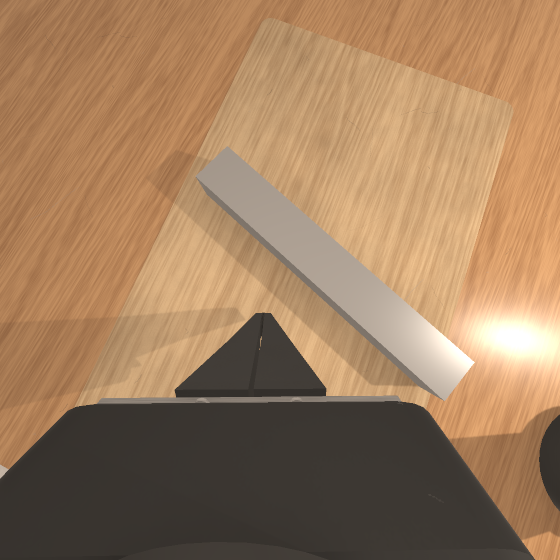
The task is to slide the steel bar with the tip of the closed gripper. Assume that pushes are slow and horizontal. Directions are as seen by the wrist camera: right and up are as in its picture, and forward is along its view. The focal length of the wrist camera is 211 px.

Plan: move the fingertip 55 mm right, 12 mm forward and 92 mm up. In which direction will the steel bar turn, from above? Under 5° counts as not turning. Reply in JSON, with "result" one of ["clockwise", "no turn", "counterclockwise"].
{"result": "clockwise"}
